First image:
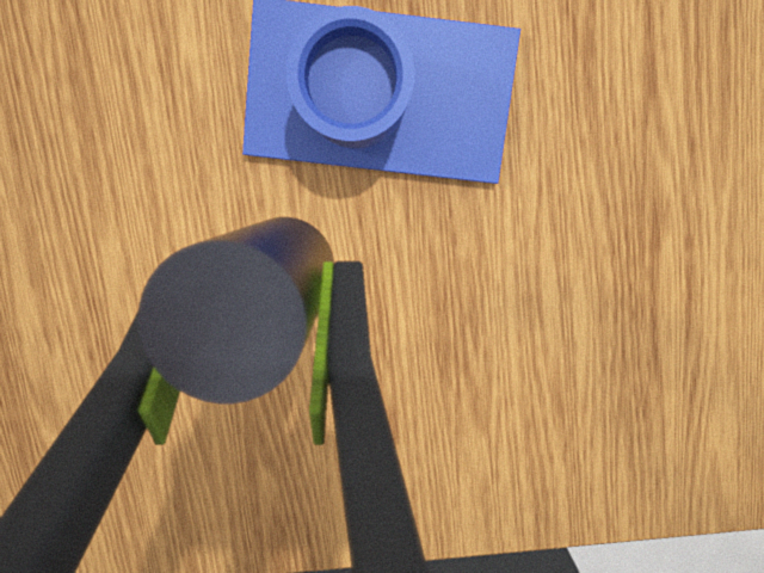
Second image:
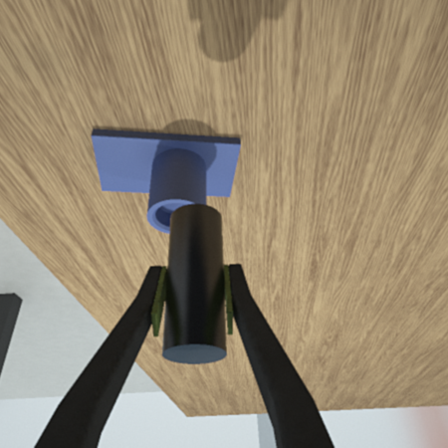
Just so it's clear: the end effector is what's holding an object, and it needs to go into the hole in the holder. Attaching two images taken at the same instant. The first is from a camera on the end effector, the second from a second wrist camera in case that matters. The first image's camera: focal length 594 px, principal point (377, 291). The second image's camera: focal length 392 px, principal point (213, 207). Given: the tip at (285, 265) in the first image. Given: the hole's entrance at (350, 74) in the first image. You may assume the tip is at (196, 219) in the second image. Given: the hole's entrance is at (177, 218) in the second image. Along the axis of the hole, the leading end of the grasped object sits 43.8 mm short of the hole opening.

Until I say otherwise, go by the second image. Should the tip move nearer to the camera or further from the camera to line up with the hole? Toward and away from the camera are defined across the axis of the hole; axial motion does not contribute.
Further
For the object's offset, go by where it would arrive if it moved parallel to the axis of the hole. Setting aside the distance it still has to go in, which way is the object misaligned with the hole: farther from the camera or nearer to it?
Nearer
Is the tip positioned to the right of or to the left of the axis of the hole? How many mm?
12 mm right
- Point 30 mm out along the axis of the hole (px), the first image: (345, 56)
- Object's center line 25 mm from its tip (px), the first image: (270, 279)
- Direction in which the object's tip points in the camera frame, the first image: [-0.01, -0.18, 0.98]
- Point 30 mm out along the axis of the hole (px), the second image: (175, 254)
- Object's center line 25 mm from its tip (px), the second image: (195, 260)
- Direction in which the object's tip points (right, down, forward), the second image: [-0.02, -0.80, 0.60]
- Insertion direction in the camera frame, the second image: [-0.02, -0.79, 0.61]
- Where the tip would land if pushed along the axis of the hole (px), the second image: (196, 160)
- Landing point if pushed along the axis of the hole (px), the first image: (304, 248)
